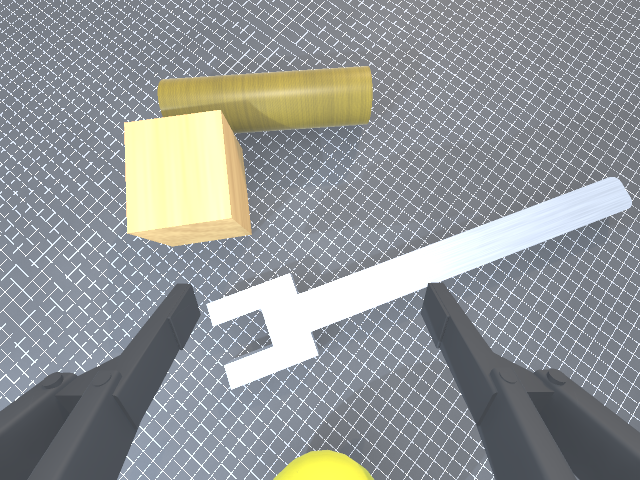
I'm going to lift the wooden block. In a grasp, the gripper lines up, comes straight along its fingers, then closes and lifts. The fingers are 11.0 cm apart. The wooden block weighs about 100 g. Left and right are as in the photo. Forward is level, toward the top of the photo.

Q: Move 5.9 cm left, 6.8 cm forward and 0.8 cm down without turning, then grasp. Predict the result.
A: It's held firmly, and lifts cleanly.

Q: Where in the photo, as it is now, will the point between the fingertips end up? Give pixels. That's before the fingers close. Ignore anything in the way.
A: (206, 172)
